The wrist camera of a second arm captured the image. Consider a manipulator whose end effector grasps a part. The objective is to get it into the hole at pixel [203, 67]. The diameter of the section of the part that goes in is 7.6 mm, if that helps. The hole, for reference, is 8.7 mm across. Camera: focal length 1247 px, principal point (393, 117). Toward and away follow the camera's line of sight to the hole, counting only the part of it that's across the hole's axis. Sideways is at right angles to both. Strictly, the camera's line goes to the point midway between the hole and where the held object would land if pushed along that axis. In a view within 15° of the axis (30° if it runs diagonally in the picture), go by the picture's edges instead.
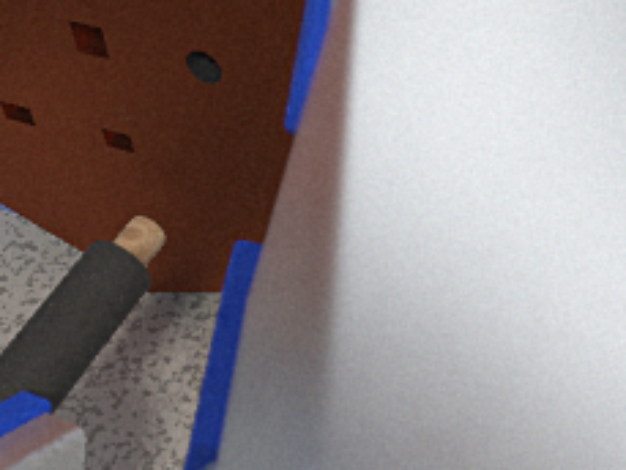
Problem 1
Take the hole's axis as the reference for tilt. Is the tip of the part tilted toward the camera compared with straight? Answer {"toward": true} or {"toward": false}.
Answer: {"toward": true}
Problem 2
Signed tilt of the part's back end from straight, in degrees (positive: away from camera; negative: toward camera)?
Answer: +3°
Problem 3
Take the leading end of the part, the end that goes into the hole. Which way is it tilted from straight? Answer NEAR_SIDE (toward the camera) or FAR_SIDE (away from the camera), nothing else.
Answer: NEAR_SIDE
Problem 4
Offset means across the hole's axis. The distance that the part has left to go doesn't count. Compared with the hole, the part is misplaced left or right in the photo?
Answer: Right
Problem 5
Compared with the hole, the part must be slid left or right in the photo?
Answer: Left
